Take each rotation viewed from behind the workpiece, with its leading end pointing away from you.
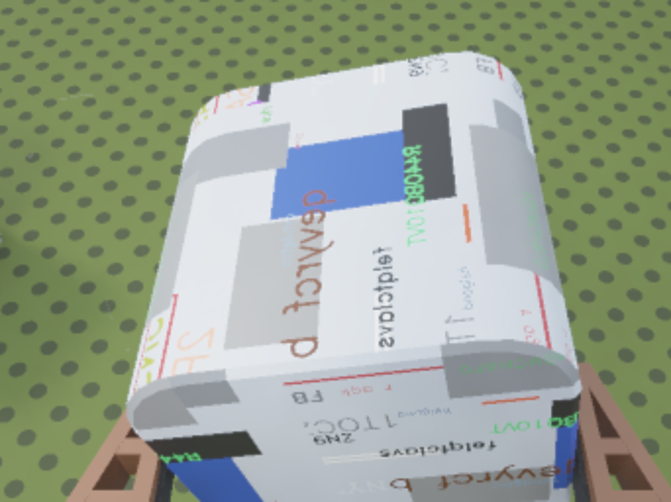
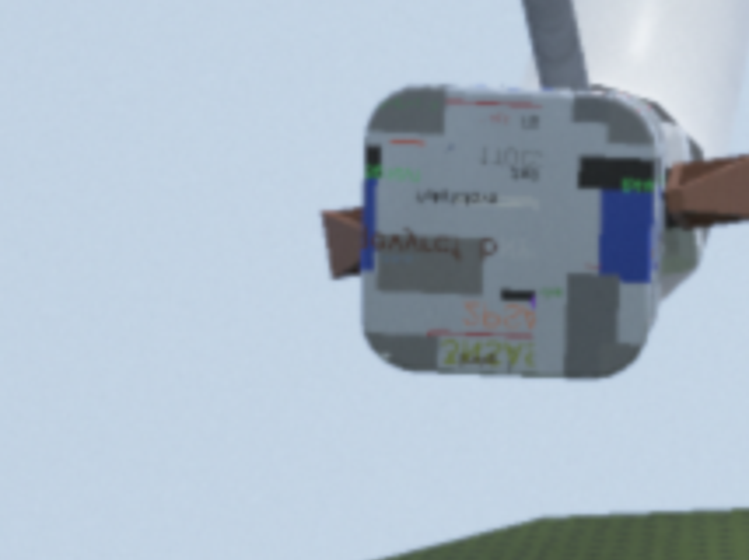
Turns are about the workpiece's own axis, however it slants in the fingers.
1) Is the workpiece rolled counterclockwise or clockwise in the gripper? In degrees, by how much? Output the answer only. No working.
counterclockwise, 10.7°
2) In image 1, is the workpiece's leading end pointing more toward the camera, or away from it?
away
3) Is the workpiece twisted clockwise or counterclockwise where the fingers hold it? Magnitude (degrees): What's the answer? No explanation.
counterclockwise, 10.7°
